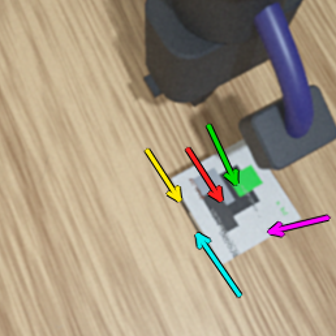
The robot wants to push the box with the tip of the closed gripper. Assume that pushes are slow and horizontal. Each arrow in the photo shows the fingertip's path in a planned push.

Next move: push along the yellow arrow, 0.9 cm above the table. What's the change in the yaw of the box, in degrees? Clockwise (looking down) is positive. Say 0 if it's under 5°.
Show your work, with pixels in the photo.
The push goes from (147, 150) to (178, 199).
In the photo, it goes mostly down.
The center of mass is at (232, 201).
The push's line passes left of the center of mass.
Pushing down, left of the center of mass, turns it counterclockwise.
Answer: -13
